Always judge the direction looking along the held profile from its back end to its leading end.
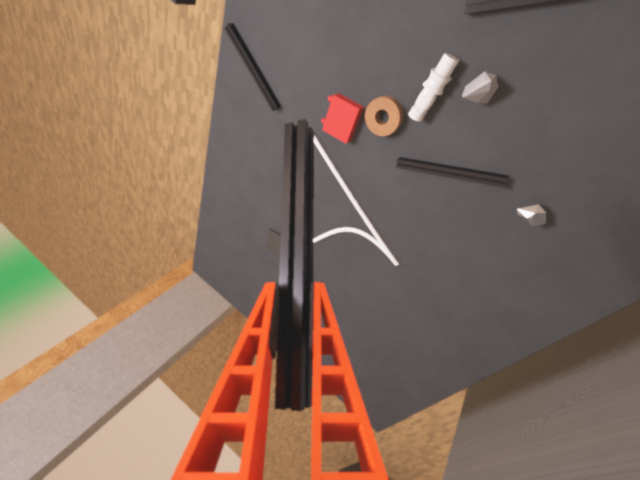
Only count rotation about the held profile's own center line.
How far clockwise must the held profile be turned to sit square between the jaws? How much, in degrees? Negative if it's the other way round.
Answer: +22
